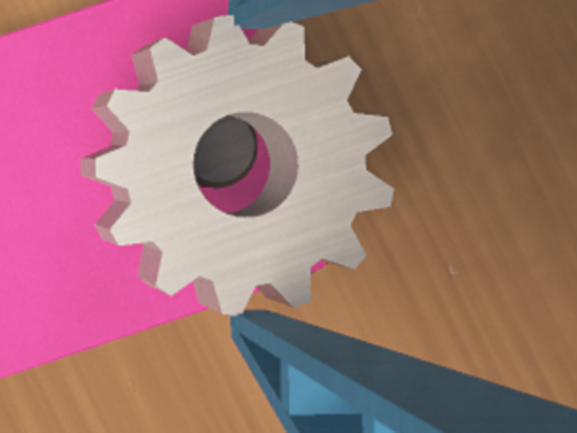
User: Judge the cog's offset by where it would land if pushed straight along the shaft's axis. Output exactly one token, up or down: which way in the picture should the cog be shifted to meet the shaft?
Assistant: up
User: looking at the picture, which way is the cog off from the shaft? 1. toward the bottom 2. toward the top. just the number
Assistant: 1
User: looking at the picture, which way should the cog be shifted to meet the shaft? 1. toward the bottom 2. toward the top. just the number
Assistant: 2
